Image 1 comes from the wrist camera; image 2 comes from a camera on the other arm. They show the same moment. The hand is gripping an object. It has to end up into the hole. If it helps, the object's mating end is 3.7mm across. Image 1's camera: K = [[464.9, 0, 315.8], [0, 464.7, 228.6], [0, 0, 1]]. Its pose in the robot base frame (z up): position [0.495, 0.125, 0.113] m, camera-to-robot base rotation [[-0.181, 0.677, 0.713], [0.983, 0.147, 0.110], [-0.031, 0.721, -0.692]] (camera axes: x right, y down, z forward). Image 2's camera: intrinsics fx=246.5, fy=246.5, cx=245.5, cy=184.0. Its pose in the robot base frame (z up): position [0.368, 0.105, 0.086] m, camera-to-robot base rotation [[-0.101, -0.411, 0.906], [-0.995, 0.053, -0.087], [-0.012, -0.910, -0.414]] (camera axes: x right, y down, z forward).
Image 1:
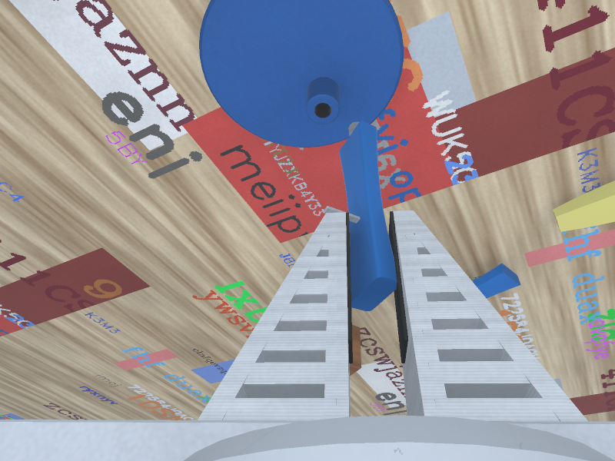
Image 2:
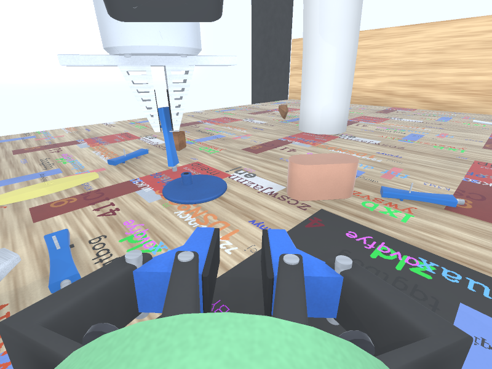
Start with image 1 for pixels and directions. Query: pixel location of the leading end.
(356, 127)
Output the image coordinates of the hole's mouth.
(322, 110)
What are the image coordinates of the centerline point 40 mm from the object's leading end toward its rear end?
(369, 255)
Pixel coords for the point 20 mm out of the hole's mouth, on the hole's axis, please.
(320, 160)
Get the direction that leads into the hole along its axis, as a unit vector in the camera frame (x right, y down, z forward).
[0.03, -0.72, 0.69]
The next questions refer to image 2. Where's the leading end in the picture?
(174, 170)
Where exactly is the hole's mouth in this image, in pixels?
(186, 173)
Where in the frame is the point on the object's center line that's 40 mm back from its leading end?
(165, 120)
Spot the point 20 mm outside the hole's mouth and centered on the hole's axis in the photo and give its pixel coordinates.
(183, 149)
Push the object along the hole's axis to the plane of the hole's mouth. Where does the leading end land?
(175, 173)
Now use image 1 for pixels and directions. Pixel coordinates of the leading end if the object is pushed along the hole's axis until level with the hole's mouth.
(355, 123)
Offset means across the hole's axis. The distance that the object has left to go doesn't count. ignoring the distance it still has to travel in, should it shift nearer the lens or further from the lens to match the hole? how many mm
nearer the lens, 3.8 mm
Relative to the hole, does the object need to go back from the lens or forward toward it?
Forward toward the lens, 3.8 mm.
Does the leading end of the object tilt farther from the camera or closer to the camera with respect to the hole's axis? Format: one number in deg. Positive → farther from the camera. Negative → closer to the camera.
-3
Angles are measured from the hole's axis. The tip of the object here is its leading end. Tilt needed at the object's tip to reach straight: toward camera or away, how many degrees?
Away, 3°
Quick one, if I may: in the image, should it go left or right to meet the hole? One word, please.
left
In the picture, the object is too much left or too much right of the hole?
Too much right
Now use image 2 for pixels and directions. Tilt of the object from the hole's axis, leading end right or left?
Right
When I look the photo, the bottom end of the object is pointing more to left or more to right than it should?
right
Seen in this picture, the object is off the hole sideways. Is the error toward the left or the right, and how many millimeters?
Toward the left, 8.4 mm
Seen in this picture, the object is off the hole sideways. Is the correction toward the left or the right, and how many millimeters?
Toward the right, 8.4 mm
